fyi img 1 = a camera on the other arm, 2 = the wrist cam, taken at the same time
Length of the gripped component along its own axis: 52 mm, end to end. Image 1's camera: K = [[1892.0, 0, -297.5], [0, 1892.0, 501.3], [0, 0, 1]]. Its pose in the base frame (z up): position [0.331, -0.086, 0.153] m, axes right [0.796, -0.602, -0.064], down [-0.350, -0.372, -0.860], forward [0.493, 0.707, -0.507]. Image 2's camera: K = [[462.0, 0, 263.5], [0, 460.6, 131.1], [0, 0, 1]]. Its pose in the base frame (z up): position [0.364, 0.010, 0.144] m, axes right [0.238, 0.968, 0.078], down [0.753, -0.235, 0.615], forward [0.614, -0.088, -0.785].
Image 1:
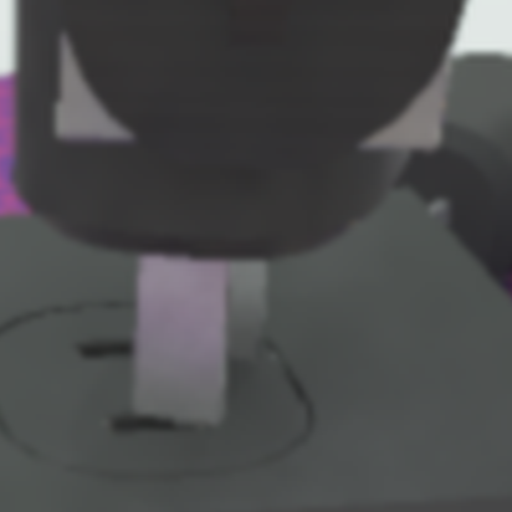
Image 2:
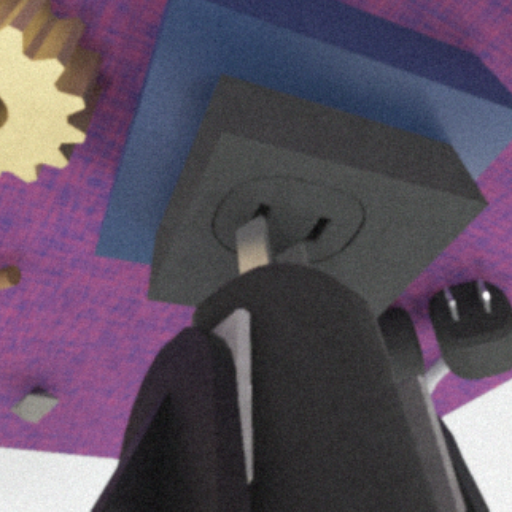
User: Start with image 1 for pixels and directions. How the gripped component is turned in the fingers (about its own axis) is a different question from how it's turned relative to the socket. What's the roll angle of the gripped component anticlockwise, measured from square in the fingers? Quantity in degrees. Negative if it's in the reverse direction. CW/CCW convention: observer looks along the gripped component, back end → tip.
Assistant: -13.4
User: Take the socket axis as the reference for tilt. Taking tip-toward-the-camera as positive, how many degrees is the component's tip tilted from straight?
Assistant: 3.1 degrees
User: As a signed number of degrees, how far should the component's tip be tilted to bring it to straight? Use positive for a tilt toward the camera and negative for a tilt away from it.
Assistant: -3.1°
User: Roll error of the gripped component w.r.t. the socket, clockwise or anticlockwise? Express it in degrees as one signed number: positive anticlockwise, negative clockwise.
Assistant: -27.4
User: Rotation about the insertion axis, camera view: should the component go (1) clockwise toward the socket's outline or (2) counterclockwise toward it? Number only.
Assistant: 2
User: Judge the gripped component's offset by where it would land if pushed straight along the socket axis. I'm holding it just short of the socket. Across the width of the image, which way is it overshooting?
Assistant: To the right.
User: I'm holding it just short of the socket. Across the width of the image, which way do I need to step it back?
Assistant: To the left.
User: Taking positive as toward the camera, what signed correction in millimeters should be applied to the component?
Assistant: -1.2 mm
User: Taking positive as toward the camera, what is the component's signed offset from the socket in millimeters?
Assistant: +1.2 mm
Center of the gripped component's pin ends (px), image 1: (198, 386)
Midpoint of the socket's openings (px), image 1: (139, 382)
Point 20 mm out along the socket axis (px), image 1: (153, 141)
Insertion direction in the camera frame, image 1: [0.06, 0.86, 0.51]
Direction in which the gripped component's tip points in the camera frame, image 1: [0.06, 0.89, 0.46]
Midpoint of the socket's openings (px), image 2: (289, 224)
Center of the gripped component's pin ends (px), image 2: (270, 236)
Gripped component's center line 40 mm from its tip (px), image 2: (312, 474)
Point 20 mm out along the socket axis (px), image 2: (303, 317)
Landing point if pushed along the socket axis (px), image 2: (270, 234)
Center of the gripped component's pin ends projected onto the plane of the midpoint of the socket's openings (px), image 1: (197, 392)
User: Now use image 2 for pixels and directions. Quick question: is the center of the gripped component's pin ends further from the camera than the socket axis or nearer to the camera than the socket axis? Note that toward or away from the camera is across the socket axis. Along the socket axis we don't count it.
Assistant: Further
